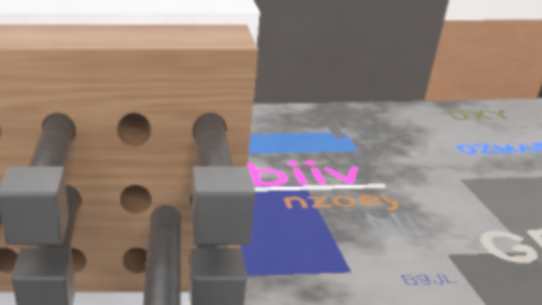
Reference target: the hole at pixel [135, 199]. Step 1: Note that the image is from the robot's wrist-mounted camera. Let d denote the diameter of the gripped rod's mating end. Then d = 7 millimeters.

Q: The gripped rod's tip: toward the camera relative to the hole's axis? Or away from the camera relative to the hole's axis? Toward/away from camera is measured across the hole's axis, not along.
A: Toward
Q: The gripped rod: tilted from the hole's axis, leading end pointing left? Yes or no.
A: No
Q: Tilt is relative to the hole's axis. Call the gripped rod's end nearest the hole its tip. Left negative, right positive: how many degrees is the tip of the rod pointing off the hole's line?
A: 2°
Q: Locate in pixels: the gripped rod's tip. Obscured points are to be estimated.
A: [165, 218]
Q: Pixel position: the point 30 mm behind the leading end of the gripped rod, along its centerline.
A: [162, 288]
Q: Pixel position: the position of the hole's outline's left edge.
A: [119, 199]
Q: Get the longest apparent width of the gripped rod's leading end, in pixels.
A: 25 px
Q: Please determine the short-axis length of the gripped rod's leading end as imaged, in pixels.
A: 23 px
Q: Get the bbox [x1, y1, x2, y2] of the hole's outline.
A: [119, 184, 151, 214]
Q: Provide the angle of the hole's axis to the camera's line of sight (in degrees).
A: 26°
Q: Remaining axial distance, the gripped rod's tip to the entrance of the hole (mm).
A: 15.4 mm
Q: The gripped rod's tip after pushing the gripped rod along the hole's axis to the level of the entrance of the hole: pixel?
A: [165, 188]
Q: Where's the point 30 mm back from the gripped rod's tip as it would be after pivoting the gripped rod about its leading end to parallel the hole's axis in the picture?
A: [167, 292]
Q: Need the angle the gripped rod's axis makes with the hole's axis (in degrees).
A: 2°
